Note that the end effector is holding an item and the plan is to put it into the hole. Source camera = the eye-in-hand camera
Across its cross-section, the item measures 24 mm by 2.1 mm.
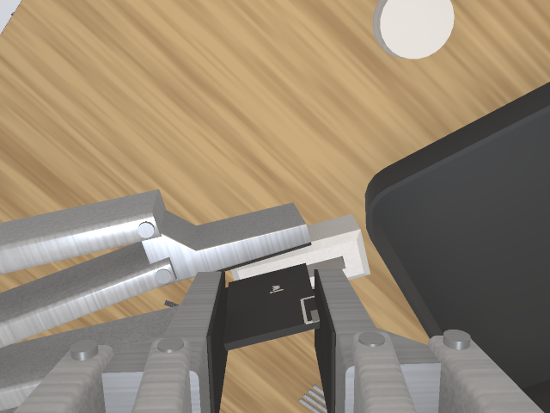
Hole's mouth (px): x=303, y=272
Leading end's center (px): x=267, y=275
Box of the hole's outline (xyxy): [260, 255, 345, 289]
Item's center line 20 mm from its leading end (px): x=270, y=310
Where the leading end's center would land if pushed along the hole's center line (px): x=267, y=267
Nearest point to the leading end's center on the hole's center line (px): x=305, y=280
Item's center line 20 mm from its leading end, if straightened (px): x=270, y=310

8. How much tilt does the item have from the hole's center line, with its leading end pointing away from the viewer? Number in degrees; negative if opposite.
0

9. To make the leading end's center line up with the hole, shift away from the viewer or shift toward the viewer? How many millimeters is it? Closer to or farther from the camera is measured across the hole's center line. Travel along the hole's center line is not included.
Away, 3 mm

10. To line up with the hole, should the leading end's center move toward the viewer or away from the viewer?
Away

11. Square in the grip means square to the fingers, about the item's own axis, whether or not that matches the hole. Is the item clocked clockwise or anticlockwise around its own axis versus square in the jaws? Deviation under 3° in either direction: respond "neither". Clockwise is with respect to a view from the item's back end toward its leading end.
Anticlockwise

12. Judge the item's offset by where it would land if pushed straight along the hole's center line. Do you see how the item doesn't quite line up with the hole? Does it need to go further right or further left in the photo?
It needs to go further right.

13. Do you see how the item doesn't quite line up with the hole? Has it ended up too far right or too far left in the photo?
It's ended up too far left.
